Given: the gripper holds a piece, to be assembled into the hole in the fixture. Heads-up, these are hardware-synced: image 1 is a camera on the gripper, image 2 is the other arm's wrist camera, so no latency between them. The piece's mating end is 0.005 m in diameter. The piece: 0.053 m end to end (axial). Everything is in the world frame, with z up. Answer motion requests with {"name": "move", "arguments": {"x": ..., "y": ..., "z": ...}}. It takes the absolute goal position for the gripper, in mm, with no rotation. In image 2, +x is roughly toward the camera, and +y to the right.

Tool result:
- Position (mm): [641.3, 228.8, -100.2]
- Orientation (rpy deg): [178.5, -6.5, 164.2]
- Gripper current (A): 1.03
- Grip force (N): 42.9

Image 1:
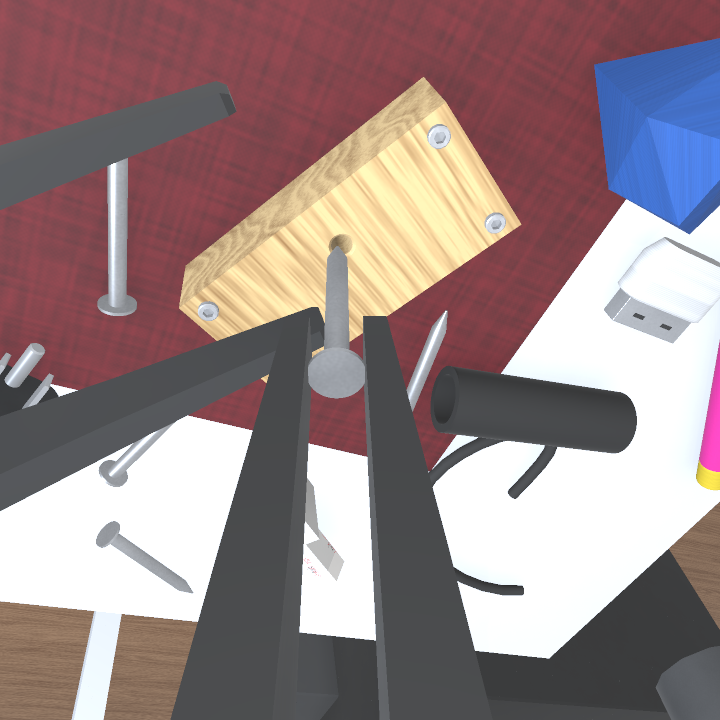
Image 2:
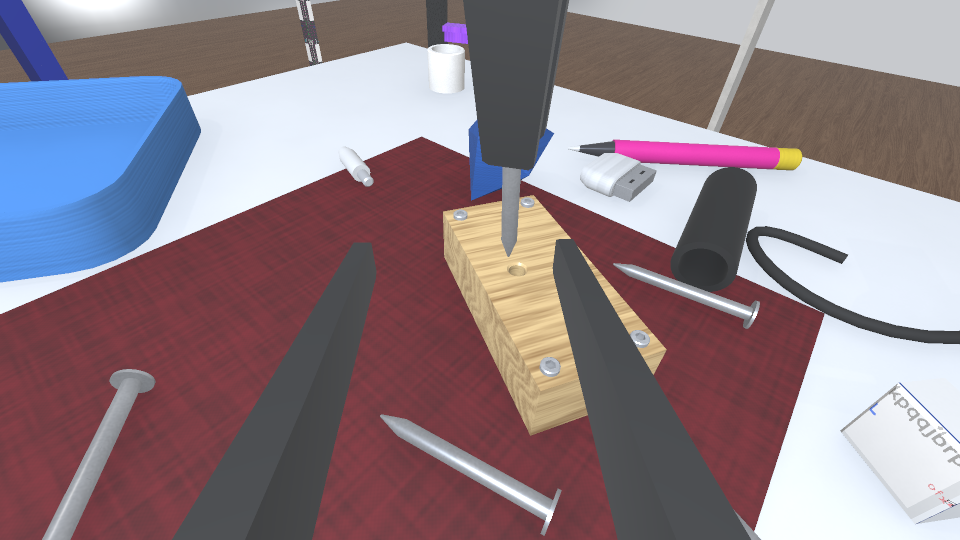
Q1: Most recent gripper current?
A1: 1.03 A
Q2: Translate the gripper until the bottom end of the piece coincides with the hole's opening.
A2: {"name": "move", "arguments": {"x": 640.3, "y": 232.4, "z": -106.7}}
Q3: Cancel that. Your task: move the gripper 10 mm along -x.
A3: {"name": "move", "arguments": {"x": 631.3, "y": 228.8, "z": -100.2}}
